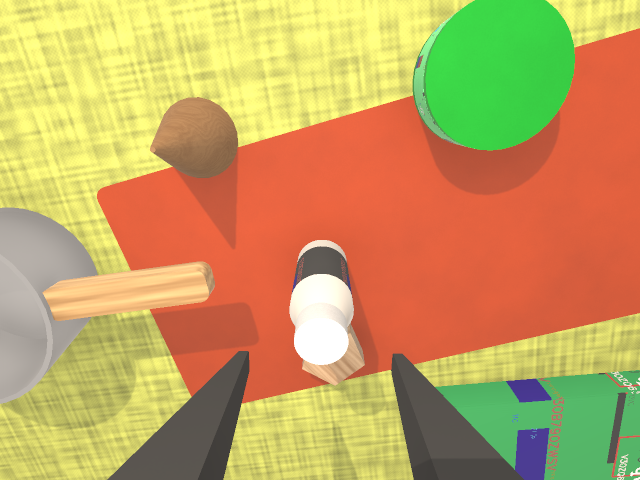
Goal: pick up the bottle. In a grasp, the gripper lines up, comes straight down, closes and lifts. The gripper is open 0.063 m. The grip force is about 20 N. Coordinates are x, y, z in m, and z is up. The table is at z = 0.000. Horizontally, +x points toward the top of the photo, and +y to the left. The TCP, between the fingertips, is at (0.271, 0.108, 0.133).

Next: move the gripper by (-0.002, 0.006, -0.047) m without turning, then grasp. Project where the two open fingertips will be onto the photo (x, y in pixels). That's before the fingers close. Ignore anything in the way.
(253, 311) and (366, 313)

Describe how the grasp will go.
It's held firmly, and lifts cleanly.

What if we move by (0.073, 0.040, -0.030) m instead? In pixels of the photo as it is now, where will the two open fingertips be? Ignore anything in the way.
(164, 184) and (302, 186)

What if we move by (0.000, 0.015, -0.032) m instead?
(231, 322) and (352, 323)

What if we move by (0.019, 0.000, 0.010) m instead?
(241, 335) and (399, 337)

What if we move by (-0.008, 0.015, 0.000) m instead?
(216, 374) and (356, 377)

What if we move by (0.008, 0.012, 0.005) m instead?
(218, 349) and (367, 352)

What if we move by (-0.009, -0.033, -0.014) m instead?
(324, 357) and (455, 359)

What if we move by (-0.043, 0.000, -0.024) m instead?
(262, 400) and (379, 402)

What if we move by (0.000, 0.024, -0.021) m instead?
(209, 333) and (336, 335)
